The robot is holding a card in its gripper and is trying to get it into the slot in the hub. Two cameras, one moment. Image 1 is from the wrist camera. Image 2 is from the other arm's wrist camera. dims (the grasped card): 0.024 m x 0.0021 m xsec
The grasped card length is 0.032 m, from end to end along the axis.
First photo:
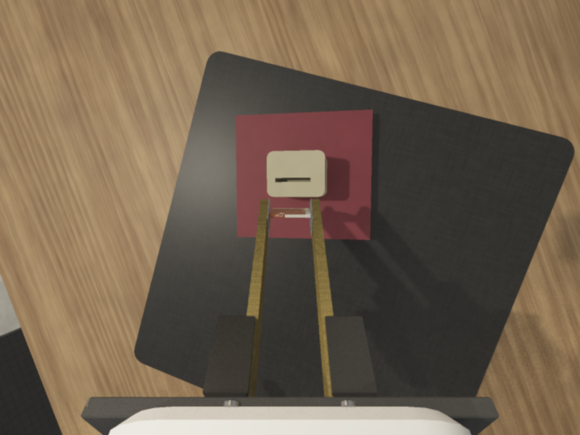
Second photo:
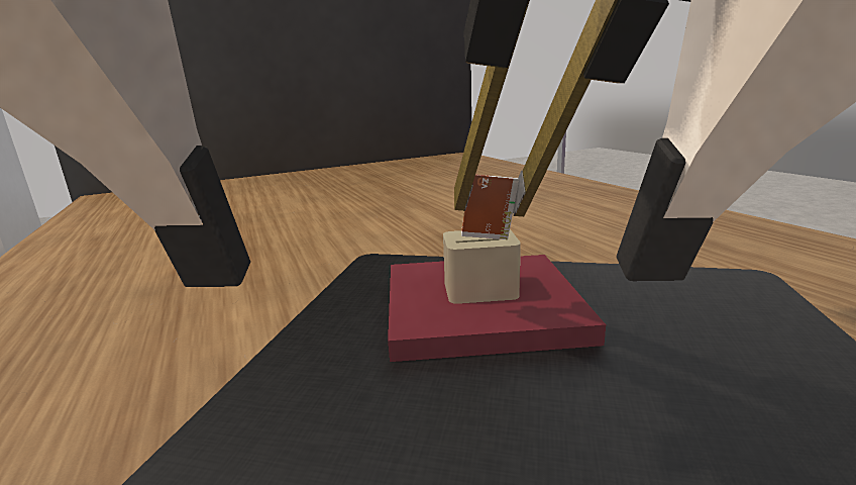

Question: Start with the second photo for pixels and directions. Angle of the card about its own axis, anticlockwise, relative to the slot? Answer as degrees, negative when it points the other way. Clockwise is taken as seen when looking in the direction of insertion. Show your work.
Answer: Across its leading end, its midline runs from x=461, y=235 to x=507, y=239
Matched to the slot, that would run from x=461, y=235 to x=507, y=239
So it's rolled about 0°
So: 0
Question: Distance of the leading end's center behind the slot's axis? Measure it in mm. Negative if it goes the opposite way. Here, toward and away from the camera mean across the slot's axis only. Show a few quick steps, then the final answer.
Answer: Leading end at x=484, y=237, slot at x=478, y=240
Gap along the axis ≈ 8.5 mm
Pushed straight in, it lands at x=484, y=253
Its miss has a component of 12.5 px toward the viewer
Scale that way ≈ 0.63 px/mm
Offset = 12.5 / 0.63 = 19.8 mm
So: -19.8
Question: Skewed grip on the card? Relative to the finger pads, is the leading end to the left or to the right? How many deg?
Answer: right, 1°
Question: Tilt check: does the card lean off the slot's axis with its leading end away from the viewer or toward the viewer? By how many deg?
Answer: away, 2°
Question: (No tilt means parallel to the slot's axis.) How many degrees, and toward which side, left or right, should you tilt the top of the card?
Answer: 9 degrees, left
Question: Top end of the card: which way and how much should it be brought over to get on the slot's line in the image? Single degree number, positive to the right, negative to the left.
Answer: -9°
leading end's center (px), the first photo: x=290, y=209
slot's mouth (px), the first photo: x=292, y=179
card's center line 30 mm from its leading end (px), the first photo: x=289, y=215
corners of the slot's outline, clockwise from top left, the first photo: x=275, y=177, x=310, y=177, x=310, y=181, x=275, y=182
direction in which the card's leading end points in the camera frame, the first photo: [0.02, -0.14, 0.99]
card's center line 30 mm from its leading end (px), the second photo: x=493, y=180
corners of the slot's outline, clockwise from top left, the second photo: x=455, y=241, x=499, y=238, x=500, y=240, x=456, y=242
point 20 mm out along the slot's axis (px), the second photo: x=477, y=205
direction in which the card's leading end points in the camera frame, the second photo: [-0.10, 0.92, 0.38]
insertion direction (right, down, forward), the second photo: [0.05, 0.94, 0.33]
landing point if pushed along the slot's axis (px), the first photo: x=292, y=208
